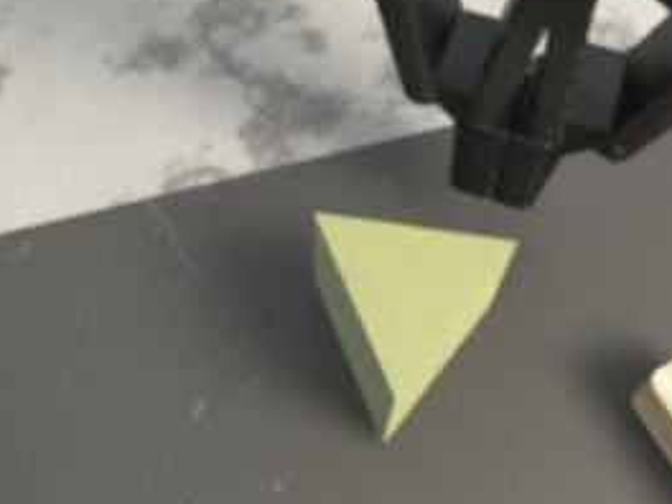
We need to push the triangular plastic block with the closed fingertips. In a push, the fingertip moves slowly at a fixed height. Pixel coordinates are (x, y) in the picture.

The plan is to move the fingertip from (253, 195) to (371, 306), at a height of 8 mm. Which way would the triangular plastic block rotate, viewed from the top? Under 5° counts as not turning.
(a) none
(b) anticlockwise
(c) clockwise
b
